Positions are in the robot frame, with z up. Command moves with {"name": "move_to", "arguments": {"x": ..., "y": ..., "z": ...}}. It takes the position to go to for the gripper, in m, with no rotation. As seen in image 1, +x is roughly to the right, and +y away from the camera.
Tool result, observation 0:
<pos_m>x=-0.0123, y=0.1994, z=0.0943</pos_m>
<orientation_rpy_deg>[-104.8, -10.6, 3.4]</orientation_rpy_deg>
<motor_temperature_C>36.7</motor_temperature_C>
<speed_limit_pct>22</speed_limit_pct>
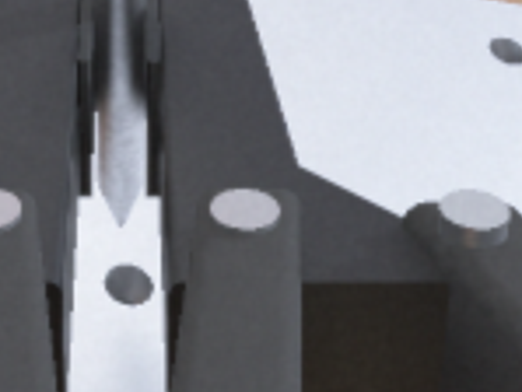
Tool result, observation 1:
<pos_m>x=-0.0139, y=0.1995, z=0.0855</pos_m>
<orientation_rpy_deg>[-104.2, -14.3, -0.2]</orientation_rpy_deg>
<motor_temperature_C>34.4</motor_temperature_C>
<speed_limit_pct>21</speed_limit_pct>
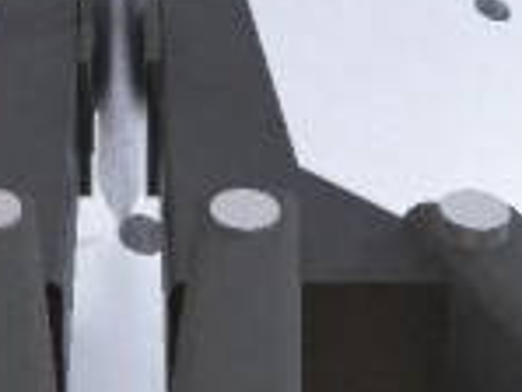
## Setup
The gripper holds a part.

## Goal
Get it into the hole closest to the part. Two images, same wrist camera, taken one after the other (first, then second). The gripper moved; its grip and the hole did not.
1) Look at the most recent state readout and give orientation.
[-104.2, -14.3, -0.2]
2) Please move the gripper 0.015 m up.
{"name": "move_to", "arguments": {"x": -0.0139, "y": 0.1995, "z": 0.1005}}
